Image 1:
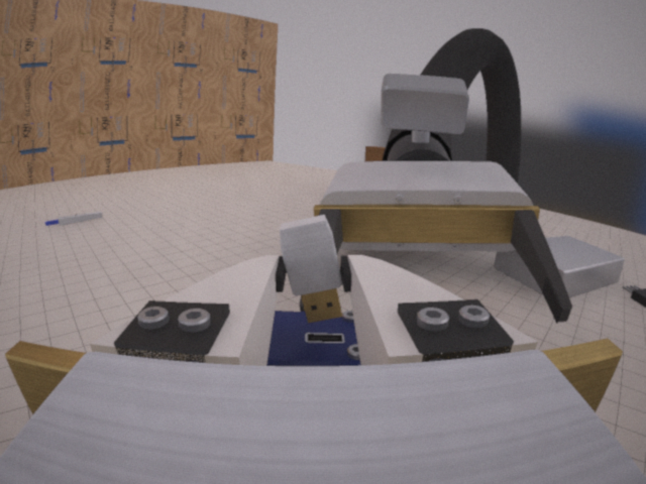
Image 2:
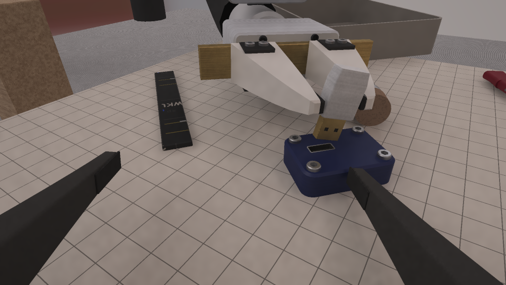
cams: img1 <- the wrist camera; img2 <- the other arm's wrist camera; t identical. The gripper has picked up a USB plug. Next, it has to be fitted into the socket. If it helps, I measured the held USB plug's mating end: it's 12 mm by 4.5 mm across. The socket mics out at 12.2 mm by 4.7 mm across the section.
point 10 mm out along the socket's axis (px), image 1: [326, 313]
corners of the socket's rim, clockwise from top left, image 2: [307, 146], [330, 143], [334, 148], [311, 152]
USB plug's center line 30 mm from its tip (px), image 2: [348, 78]

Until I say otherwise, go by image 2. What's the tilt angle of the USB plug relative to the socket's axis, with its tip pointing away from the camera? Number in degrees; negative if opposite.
-8

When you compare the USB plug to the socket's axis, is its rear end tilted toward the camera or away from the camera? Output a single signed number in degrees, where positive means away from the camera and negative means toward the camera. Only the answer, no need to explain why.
8

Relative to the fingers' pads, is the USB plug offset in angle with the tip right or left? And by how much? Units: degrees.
left, 12°

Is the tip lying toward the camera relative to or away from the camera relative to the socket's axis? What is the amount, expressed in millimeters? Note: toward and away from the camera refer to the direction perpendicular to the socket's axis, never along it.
toward, 2 mm
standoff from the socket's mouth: 7 mm
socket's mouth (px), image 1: [324, 338]
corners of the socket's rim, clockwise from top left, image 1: [307, 333], [341, 334], [342, 342], [307, 341]
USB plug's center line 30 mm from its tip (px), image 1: [305, 235]
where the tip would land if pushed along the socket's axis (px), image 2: [323, 150]
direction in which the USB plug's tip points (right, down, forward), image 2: [-0.23, 0.85, 0.47]

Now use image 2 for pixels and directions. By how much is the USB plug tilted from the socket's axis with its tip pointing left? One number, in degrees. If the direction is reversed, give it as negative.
12

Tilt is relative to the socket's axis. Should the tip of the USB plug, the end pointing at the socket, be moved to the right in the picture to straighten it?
Yes
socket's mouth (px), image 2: [320, 147]

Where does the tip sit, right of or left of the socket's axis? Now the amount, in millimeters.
right, 1 mm

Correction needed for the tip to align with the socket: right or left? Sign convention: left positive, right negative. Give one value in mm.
1
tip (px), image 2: [324, 137]
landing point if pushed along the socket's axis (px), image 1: [323, 334]
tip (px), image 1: [325, 317]
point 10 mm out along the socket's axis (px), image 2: [323, 130]
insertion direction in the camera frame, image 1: [-0.04, 0.96, 0.29]

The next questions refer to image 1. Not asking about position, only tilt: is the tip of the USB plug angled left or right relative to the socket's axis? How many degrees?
right, 14°

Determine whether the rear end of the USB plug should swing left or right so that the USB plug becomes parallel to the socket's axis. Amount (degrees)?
right, 14°
